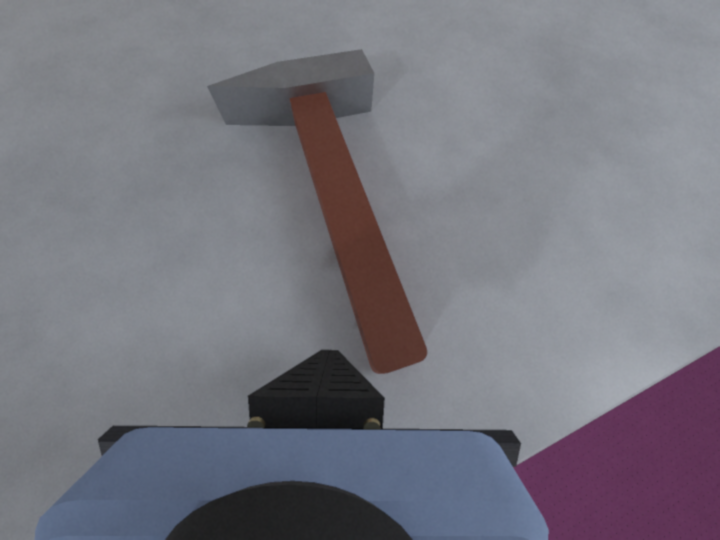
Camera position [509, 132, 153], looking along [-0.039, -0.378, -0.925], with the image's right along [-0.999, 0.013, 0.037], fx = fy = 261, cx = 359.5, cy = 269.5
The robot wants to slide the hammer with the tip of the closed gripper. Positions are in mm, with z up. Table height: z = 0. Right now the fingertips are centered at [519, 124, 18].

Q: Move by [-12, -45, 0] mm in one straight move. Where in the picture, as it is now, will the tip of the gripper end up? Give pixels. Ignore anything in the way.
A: [352, 273]

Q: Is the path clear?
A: No

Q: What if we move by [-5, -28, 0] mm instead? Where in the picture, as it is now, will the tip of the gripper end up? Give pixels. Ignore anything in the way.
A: [340, 303]

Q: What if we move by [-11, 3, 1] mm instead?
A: [352, 366]

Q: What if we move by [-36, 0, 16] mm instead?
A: [408, 356]
